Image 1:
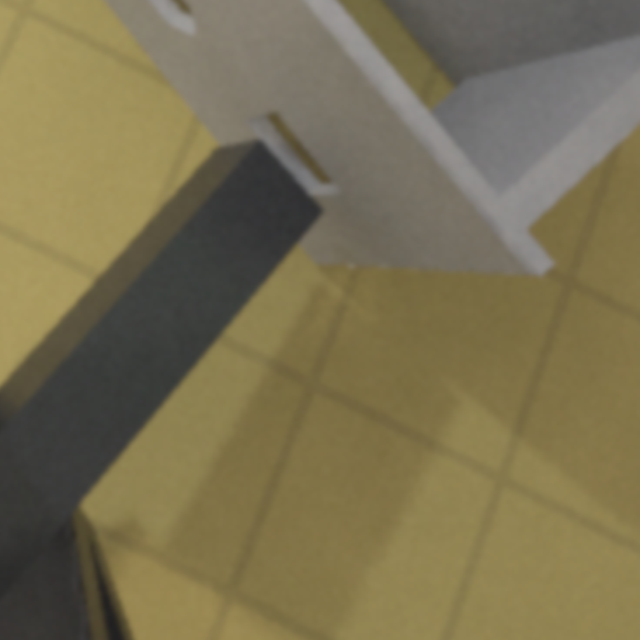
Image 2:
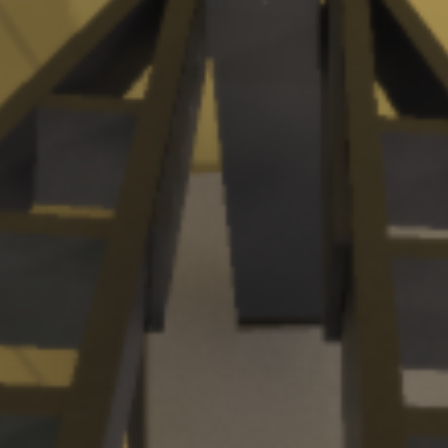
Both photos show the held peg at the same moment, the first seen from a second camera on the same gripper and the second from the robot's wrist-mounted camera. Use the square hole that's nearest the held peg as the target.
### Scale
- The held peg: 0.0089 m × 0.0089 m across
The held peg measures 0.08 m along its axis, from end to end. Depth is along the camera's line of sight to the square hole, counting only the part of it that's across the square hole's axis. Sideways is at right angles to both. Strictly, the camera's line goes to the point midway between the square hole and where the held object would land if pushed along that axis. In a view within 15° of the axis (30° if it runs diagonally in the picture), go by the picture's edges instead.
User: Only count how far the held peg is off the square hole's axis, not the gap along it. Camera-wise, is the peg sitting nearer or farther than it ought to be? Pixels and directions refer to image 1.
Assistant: nearer

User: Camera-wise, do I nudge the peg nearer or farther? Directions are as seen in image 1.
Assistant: farther

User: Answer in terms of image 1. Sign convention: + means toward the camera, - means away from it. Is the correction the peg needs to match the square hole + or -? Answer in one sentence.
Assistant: The correction is -.

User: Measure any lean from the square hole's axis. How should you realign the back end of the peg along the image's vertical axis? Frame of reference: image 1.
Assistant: Tilt it up

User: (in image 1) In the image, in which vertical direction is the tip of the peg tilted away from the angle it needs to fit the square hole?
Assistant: Up

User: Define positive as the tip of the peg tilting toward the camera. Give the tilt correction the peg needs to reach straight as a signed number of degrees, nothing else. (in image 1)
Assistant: 9

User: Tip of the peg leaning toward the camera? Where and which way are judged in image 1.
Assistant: No

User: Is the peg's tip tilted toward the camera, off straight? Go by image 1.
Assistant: No.

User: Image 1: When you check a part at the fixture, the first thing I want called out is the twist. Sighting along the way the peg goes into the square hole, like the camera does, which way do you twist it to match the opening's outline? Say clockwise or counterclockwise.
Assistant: counterclockwise
